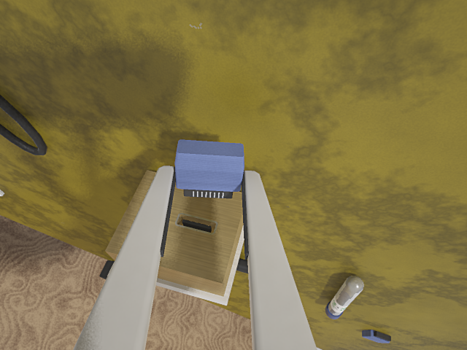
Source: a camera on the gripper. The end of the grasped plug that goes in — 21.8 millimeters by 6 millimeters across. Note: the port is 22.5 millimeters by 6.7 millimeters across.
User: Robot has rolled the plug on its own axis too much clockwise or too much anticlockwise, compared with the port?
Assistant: anticlockwise

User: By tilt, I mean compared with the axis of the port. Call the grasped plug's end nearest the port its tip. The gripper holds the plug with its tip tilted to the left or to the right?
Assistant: The tip is tilted to the left.

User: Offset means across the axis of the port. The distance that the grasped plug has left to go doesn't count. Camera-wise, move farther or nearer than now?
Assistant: Farther

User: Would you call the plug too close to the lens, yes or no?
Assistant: Yes

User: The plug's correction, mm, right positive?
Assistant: -9 mm

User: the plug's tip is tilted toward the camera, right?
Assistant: yes

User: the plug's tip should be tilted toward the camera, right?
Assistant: no

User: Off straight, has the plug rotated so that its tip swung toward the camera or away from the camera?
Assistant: Toward the camera
